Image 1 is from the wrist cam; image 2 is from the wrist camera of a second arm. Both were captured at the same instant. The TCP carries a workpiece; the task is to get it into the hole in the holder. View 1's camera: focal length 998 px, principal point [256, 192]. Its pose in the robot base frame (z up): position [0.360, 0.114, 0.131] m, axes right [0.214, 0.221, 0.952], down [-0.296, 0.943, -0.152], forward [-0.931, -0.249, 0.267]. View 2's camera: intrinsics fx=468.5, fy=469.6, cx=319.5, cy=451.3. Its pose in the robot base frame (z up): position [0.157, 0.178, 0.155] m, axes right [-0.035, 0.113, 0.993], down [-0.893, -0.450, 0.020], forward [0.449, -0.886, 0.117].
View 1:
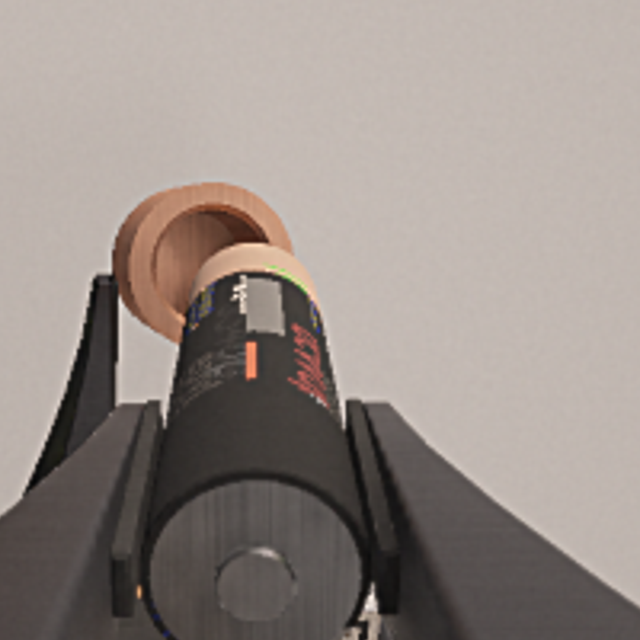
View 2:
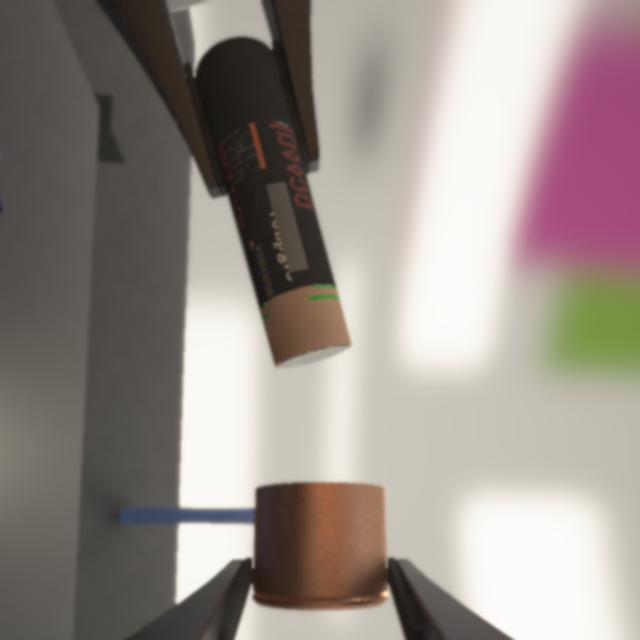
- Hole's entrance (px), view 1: [213, 266]
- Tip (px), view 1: [253, 304]
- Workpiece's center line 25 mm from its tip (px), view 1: [253, 374]
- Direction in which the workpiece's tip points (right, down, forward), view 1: [-0.01, -0.22, 0.98]
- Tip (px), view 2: [313, 357]
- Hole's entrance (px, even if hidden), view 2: [320, 489]
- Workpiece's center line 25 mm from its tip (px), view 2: [284, 249]
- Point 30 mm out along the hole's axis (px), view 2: [320, 363]
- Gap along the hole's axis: 29.8 mm
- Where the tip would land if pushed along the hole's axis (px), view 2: [313, 487]
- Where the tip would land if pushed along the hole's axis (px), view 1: [206, 290]

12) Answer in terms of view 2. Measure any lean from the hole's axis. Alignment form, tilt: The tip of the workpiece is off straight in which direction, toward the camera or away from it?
The tip is off straight by 14.0° away from the camera.

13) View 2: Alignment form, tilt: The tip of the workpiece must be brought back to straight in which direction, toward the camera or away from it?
The tip must be brought back 14.0° toward the camera.

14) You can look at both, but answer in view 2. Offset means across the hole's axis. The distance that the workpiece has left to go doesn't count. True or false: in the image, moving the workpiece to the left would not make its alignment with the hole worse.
False

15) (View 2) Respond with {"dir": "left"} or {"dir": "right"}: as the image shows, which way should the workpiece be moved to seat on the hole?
{"dir": "right"}

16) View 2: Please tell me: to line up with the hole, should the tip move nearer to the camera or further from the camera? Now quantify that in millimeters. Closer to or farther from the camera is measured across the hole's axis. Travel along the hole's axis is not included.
4.0 mm further

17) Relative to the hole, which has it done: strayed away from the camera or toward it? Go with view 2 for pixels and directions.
toward
